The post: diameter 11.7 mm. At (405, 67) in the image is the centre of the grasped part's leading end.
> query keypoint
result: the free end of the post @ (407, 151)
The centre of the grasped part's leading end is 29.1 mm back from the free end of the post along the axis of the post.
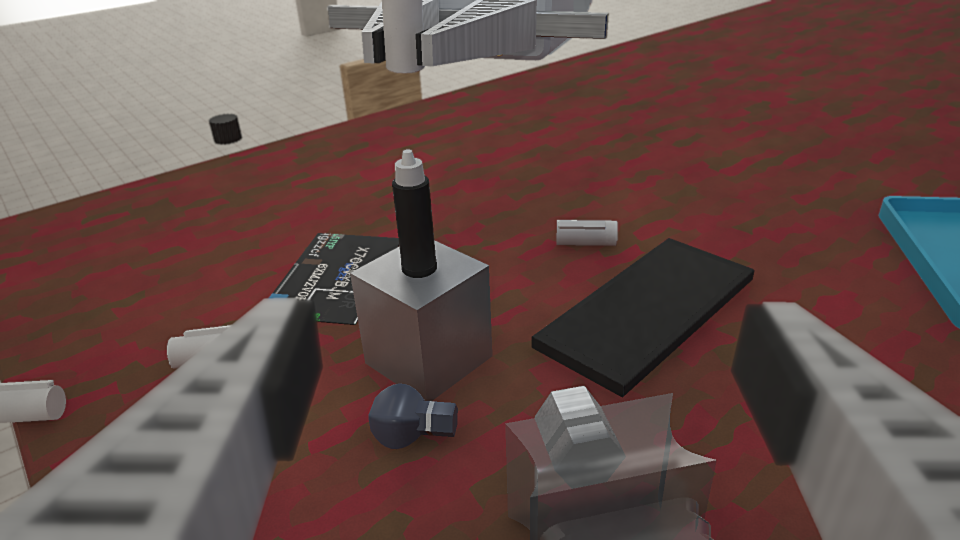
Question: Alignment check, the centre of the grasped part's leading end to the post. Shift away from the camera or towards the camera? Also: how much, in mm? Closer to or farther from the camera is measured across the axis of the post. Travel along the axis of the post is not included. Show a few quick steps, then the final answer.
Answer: Lower end at (405, 67), post at (407, 151)
Gap along the axis ≈ 29.1 mm
Pushed straight on, it lands at (412, 140)
Its miss has a component of 10.8 px away from the camera
Scale that way ≈ 0.99 px/mm
Offset = 10.8 / 0.99 = 10.9 mm
=> 10.9 mm towards

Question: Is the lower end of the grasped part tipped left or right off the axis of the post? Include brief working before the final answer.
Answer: Lower end at (405, 67)
20 mm back along its center line: (402, 12)
If it were straight, that would be at (400, 12)
The difference has a component of 2.5 px right
At about 2.78 px/mm, that's 2.5 / 2.78 = 0.9 mm
Its top leans asin(0.9 / 20) = 3° that way, so its lower end points left
=> left

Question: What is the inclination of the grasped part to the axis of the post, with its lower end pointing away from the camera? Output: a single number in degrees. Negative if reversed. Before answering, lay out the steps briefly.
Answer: Lower end at (405, 67)
20 mm back along its center line: (402, 12)
If it were straight, that would be at (400, 12)
The difference has a component of 0.2 px towards the camera
At about 0.63 px/mm, that's 0.2 / 0.63 = 0.3 mm
Its top leans asin(0.3 / 20) = 1° that way, so its lower end points away from the camera
=> 1
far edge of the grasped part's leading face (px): (405, 61)
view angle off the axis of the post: 67 degrees
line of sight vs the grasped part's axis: 73 degrees
